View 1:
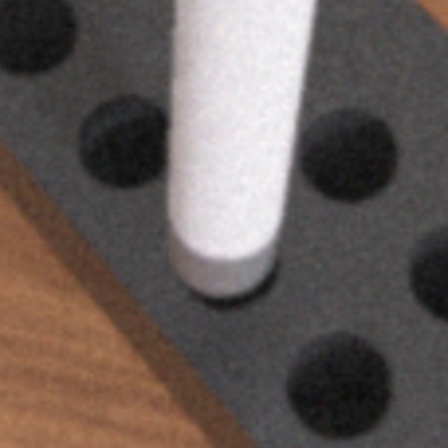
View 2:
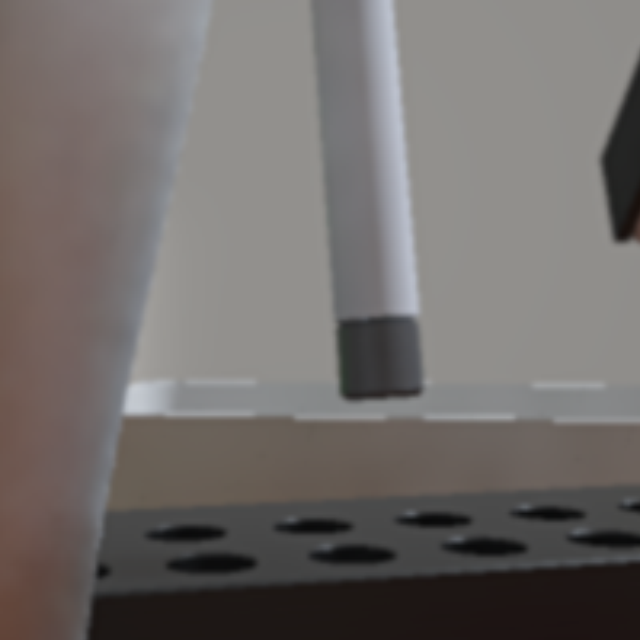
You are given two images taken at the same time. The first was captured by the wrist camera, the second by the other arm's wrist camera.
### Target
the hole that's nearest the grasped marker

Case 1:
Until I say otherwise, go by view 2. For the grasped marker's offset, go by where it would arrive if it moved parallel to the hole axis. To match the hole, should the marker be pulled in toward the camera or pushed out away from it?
Pushed out
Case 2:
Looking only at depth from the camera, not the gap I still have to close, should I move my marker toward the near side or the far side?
Toward the far side.
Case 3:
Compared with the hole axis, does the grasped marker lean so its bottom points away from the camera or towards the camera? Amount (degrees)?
6° towards
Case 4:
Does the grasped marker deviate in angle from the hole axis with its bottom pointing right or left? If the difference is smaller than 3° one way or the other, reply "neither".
Right
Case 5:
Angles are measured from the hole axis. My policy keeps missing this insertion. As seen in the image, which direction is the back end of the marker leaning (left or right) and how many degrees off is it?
Left, 4 degrees
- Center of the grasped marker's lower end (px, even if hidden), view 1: (221, 245)
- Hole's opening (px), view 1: (228, 257)
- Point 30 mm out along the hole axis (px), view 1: (223, 175)
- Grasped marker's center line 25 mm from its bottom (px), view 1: (231, 144)
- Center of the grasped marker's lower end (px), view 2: (382, 399)
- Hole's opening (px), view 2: (351, 554)
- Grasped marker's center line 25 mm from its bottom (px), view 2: (368, 218)
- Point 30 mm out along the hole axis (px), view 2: (350, 334)
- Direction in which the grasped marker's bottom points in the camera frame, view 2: [0.07, 0.98, -0.16]
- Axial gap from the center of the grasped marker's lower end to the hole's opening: 21.3 mm
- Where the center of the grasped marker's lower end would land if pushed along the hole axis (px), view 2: (383, 558)
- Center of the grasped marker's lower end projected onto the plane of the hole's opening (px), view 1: (225, 298)
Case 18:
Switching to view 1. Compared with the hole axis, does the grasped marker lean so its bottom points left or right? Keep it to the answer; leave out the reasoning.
Left
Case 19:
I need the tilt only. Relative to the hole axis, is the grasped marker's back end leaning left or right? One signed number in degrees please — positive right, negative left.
4
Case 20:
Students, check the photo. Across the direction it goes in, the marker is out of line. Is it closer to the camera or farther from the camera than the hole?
Closer
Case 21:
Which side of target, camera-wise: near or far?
Near.
